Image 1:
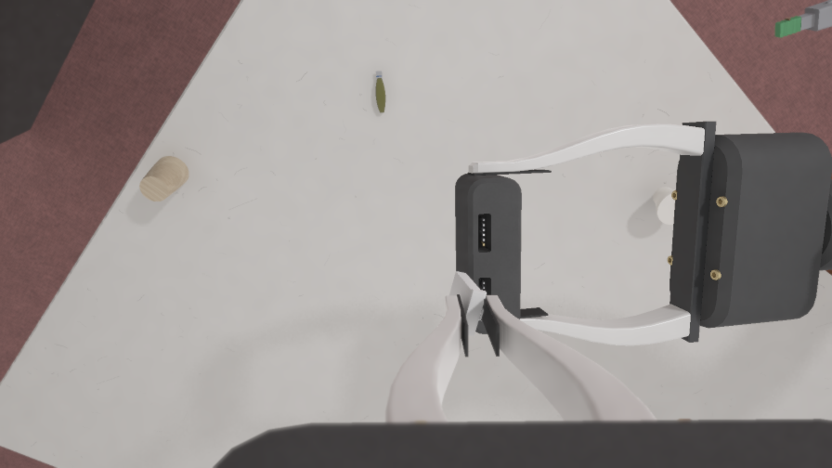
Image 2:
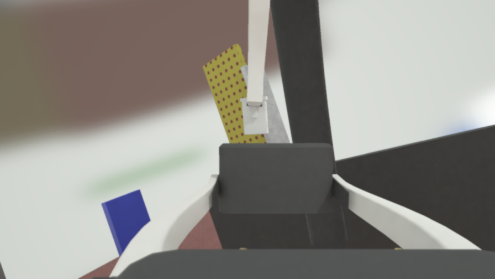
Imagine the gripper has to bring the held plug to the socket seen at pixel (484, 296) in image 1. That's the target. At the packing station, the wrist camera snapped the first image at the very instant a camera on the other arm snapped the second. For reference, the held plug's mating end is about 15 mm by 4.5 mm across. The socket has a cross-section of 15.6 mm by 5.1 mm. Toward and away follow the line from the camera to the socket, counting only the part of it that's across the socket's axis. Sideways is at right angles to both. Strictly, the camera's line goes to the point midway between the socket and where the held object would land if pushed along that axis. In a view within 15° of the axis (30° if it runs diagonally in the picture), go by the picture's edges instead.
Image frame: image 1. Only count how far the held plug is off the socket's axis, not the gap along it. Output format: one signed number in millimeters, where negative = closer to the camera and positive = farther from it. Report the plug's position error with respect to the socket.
-10.3

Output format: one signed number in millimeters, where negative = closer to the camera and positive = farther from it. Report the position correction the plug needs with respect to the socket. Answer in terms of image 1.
10.3

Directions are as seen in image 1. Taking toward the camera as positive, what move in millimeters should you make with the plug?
-10.3 mm

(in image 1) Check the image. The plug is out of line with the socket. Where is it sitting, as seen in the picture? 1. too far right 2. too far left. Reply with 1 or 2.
2

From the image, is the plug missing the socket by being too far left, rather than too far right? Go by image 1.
Yes

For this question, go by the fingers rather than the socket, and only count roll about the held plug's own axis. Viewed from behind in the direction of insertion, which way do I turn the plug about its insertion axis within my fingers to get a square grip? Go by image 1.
Anticlockwise

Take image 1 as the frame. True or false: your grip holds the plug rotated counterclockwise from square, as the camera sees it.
False

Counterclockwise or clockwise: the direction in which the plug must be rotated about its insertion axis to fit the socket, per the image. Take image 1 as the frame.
counterclockwise

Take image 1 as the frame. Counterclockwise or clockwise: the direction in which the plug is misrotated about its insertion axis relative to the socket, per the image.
clockwise

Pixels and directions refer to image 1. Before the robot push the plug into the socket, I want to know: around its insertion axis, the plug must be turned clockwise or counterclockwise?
Counterclockwise

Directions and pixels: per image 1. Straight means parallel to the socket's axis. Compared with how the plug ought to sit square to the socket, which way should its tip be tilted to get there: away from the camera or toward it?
Away from the camera

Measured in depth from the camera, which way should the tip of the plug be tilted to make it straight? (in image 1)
Away from the camera

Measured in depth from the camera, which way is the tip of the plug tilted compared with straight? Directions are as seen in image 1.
Toward the camera

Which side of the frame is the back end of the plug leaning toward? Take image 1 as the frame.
Right
